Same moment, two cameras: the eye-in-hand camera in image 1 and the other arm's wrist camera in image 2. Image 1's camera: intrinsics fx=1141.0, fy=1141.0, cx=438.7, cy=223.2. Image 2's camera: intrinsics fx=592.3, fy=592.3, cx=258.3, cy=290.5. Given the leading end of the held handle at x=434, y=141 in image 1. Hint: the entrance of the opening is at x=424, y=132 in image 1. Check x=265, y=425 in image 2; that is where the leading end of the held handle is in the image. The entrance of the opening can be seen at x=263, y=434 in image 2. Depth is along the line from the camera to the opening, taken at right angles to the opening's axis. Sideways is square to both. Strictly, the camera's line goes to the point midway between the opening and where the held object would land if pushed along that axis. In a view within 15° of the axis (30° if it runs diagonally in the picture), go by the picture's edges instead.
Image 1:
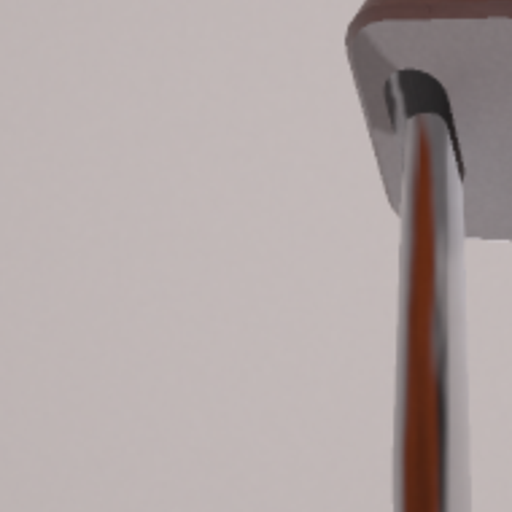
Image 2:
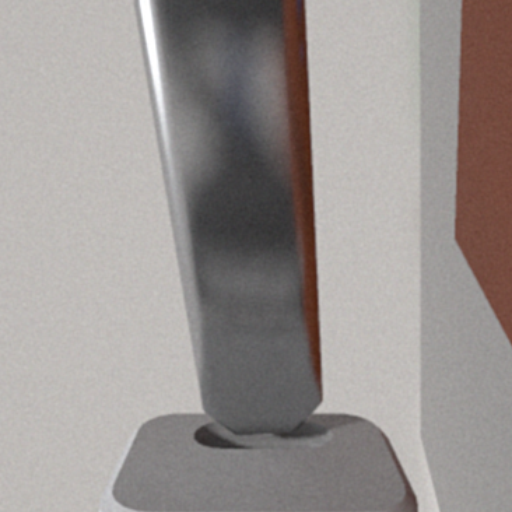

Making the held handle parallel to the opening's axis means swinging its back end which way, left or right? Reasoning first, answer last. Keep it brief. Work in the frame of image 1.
Leading end at x=434, y=141
30 mm back along its center line: x=433, y=336
If it were straight, that would be at x=343, y=321
The difference has a component of 87.1 px right
At about 10.22 px/mm, that's 87.1 / 10.22 = 8.5 mm
Its back end leans asin(8.5 / 30) = 16° that way, so its leading end points left
Final answer: left
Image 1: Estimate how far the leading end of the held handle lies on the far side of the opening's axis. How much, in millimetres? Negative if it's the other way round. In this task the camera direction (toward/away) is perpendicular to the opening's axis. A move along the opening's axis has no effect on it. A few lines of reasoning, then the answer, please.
Image 1: leading end at x=434, y=141, opening at x=424, y=132
Image 2: leading end at x=265, y=425, opening at x=263, y=434
Let g be the gap along the axis, d the offset away from image 1's camera, and s the offset to the right in image 1
s ≈ 1.5 mm
In image 1 it looks 0.4 mm out along the axis: 0.65 g + 0.76 d - 0.01 s = 0.4
In image 2 it looks 0.2 mm across the axis (right is positive): -0.84 d - 0.54 s = 0.2
Solving: g = 2.0 mm, d = -1.2 mm
Final answer: -1.2
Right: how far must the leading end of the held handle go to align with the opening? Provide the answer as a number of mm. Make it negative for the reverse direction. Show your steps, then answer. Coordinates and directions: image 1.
Leading end at x=434, y=141, opening at x=424, y=132
Gap along the axis ≈ 2.1 mm
Pushed straight in, it lands at x=439, y=131
Its miss has a component of 12.5 px right
Scale that way ≈ 8.46 px/mm
Offset = 12.5 / 8.46 = 1.5 mm
Final answer: -1.5
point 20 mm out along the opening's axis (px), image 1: x=368, y=242
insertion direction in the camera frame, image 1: [0.29, -0.64, 0.71]
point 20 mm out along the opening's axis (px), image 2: x=263, y=281
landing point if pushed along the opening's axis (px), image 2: x=264, y=441
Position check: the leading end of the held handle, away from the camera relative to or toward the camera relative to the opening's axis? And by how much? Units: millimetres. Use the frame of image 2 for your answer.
1.9 mm toward
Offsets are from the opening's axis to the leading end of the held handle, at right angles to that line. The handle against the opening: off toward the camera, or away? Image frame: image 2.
toward the camera
